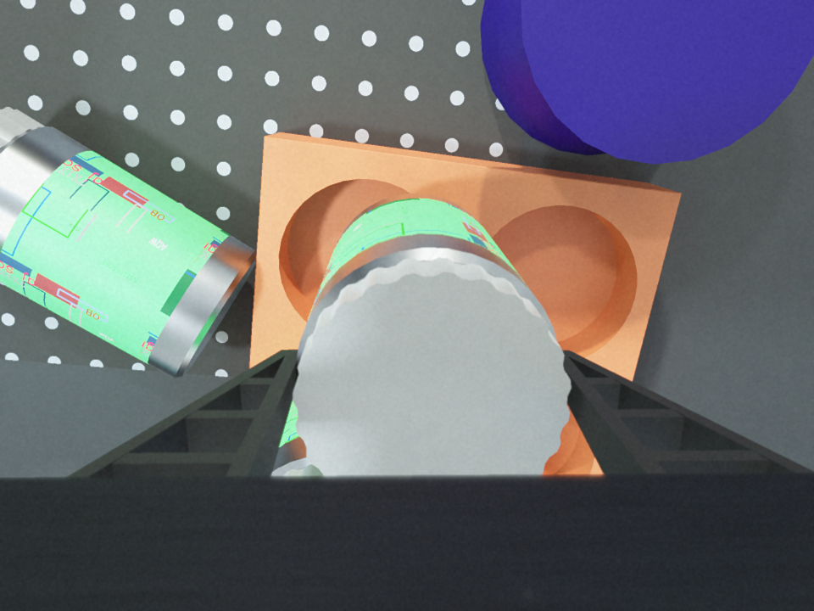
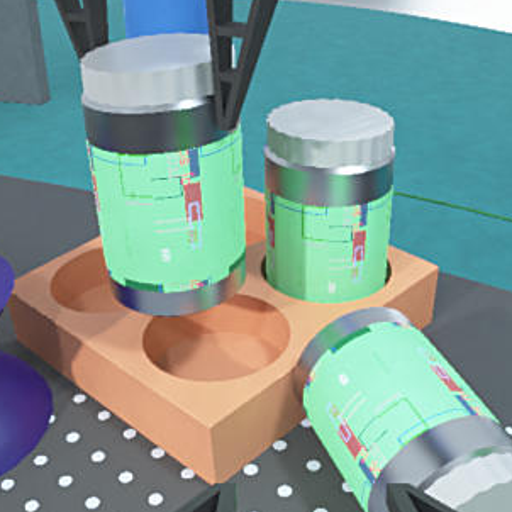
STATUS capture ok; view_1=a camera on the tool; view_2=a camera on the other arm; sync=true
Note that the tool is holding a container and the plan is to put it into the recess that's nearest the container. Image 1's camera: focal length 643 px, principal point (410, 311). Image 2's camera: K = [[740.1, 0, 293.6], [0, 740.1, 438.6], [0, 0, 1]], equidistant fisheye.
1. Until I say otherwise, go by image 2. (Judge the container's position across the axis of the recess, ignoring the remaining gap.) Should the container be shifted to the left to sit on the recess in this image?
No
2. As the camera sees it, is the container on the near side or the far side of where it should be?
the far side
